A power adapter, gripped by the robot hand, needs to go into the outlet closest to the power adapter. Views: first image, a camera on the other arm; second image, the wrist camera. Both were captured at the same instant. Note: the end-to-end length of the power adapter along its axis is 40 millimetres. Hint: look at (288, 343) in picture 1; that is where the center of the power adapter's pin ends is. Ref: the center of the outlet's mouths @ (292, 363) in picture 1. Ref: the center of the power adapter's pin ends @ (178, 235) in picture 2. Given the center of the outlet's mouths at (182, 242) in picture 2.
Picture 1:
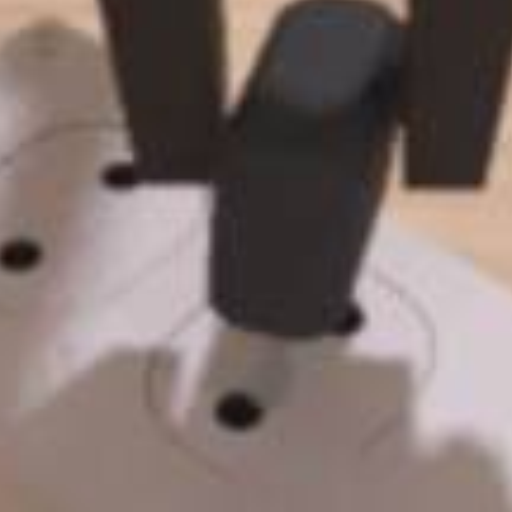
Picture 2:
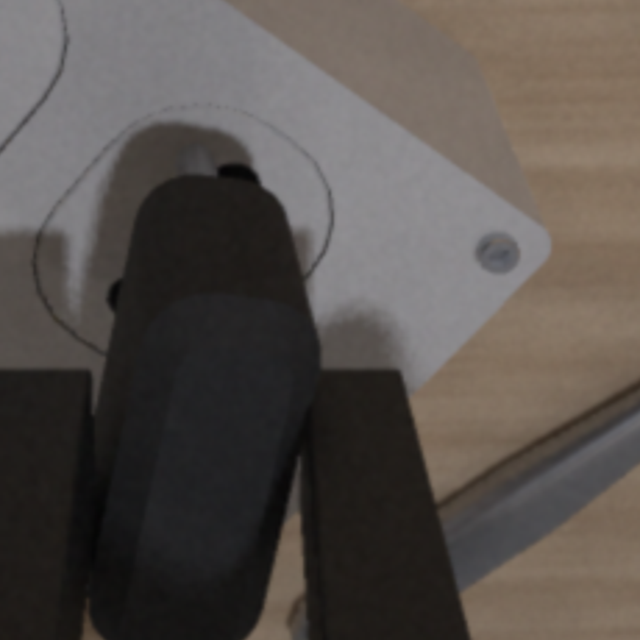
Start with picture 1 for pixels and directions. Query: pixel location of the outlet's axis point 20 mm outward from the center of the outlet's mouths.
(293, 250)
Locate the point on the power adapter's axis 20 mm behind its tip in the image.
(303, 217)
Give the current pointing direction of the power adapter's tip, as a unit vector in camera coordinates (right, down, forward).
[-0.06, 0.67, 0.74]
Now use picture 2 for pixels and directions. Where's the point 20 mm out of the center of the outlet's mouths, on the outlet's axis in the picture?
(180, 374)
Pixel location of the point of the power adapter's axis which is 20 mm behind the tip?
(189, 350)
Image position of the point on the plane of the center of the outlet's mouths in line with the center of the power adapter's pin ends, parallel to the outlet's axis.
(178, 227)
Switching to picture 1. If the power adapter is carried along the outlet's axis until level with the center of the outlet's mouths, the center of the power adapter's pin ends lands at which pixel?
(288, 350)
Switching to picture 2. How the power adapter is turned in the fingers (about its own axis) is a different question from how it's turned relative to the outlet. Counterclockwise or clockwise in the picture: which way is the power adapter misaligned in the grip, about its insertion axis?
clockwise
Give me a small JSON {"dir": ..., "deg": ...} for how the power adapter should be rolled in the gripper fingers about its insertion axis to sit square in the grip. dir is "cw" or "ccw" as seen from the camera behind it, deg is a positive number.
{"dir": "ccw", "deg": 12}
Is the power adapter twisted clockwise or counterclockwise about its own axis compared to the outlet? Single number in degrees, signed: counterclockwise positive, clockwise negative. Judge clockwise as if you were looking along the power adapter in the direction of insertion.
27
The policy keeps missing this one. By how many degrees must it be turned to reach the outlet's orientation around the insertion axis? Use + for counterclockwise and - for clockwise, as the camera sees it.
-27°
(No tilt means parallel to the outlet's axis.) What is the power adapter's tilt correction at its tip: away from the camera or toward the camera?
The tip needs 6° toward the camera.
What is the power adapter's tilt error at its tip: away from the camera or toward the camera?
The tip is off by 6° away from the camera.
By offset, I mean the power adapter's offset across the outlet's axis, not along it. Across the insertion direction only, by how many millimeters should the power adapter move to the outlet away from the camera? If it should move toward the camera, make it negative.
+2 mm
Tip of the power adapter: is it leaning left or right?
Left.
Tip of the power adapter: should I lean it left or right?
Right.
